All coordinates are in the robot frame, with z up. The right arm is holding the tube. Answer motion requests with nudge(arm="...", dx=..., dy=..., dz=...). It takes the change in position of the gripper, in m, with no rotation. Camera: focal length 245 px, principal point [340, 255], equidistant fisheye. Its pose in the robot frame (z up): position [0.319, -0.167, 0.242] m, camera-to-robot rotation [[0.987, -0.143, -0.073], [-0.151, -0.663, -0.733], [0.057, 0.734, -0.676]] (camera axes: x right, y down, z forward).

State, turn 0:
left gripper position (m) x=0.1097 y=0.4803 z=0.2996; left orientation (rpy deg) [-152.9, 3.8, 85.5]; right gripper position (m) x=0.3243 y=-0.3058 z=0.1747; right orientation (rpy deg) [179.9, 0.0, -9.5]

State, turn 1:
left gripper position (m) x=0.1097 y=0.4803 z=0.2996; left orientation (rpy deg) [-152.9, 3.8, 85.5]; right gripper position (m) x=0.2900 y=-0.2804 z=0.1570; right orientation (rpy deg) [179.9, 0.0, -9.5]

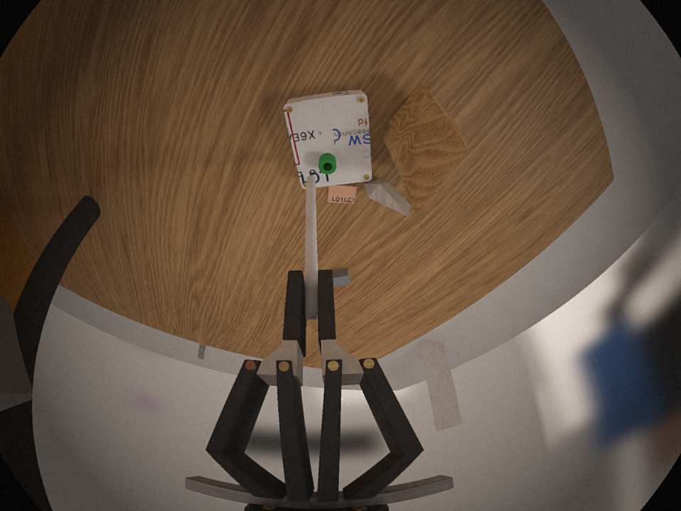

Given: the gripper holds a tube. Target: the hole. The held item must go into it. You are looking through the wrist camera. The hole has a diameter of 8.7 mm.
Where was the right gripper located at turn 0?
x=0.3243 y=-0.3058 z=0.1747
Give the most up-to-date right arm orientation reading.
[179.9, 0.0, -9.5]
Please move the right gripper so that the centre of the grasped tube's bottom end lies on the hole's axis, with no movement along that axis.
nudge(arm="right", dx=0.0172, dy=0.0086, dz=0.0000)
